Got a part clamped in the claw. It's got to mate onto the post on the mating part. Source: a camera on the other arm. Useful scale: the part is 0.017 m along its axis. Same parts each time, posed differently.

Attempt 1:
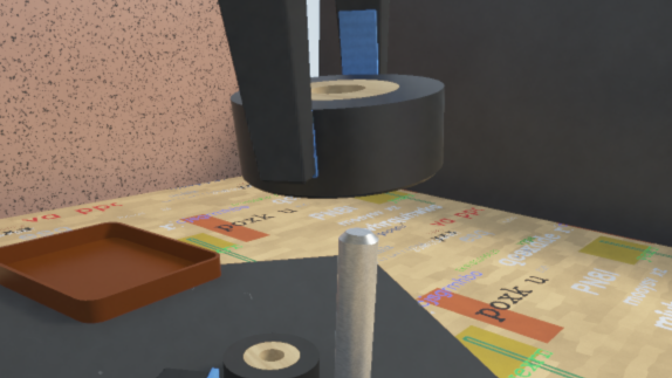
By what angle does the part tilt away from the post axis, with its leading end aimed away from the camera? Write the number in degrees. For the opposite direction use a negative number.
5
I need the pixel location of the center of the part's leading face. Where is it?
(342, 167)
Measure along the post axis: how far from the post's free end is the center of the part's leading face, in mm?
13.9 mm

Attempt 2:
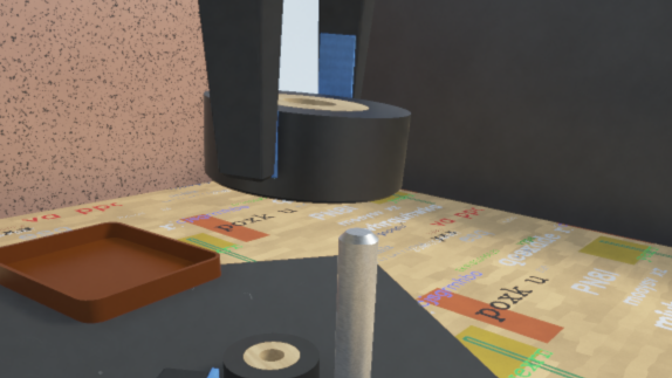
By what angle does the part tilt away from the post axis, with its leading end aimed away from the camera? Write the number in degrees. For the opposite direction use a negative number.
0
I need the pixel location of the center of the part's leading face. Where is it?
(304, 178)
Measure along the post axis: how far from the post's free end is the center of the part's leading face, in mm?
10.6 mm

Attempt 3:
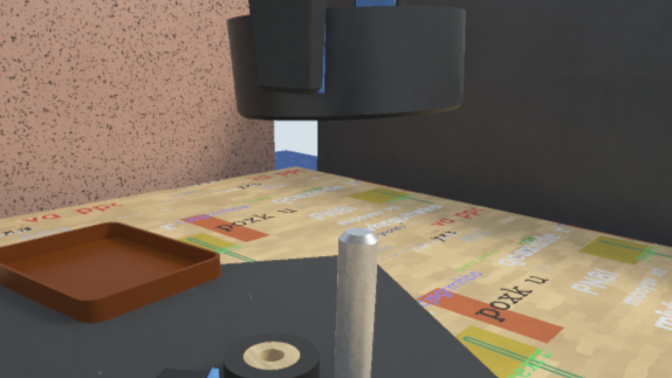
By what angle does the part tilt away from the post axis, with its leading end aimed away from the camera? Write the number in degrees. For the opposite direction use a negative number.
-1
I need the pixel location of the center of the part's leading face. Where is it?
(350, 109)
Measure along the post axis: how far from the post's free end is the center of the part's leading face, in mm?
27.1 mm

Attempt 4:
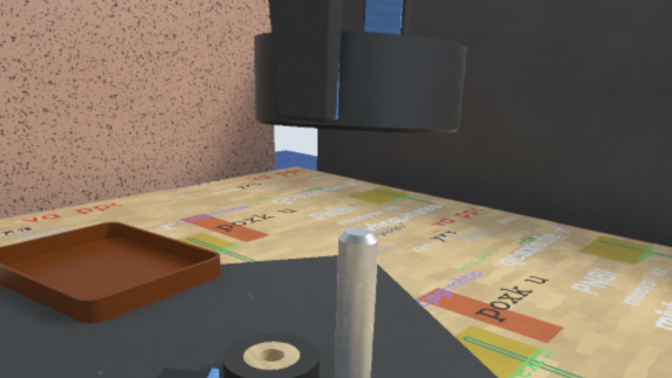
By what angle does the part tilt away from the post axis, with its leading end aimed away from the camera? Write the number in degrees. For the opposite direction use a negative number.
-5
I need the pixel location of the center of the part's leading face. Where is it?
(357, 126)
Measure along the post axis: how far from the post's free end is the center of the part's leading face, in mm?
22.5 mm

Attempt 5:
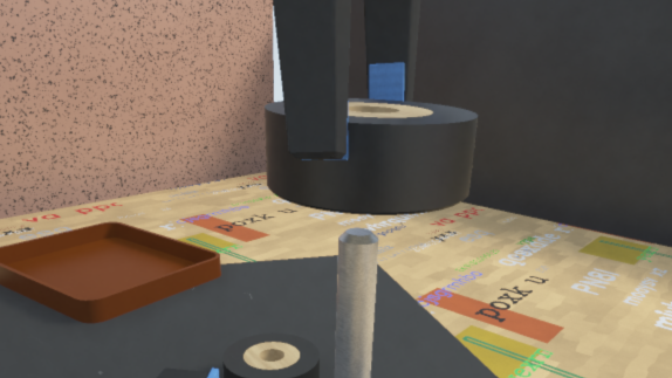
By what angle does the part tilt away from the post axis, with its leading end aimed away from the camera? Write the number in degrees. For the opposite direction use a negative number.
1
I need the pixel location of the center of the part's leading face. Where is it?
(368, 187)
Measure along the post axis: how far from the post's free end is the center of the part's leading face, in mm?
10.2 mm

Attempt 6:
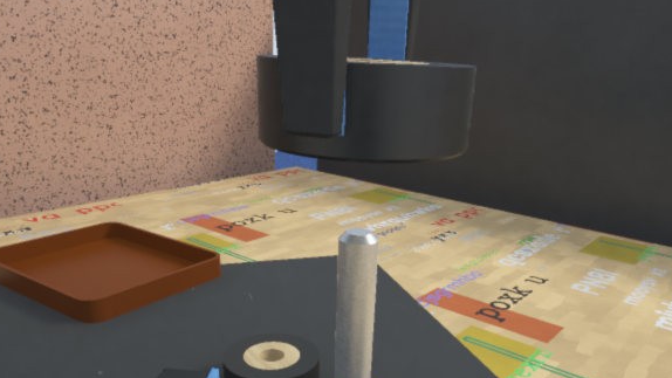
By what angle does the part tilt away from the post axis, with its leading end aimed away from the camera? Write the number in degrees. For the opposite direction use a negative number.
0
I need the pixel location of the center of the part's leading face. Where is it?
(363, 144)
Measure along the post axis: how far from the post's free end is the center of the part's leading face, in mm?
19.5 mm

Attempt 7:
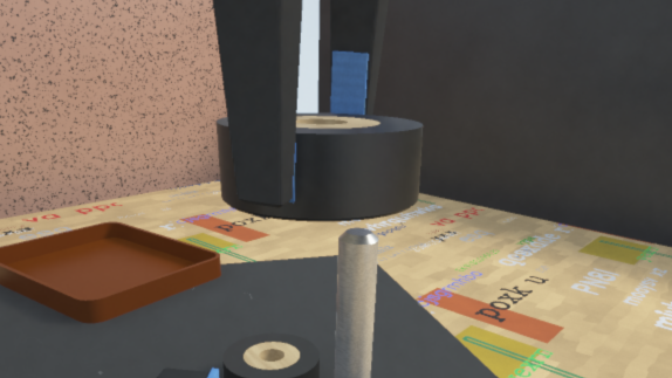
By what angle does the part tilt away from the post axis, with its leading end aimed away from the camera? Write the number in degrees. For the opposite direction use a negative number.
-1
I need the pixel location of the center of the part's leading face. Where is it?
(321, 197)
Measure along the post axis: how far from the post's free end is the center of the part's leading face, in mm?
6.8 mm

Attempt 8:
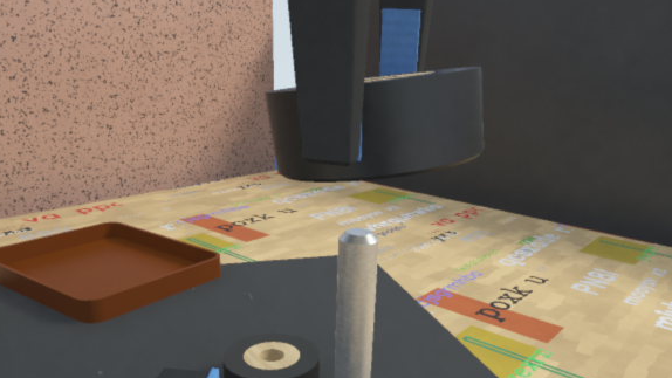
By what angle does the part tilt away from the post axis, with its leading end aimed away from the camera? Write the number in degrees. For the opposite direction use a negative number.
-2
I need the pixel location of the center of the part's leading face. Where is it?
(380, 160)
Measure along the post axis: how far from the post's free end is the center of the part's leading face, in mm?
16.2 mm
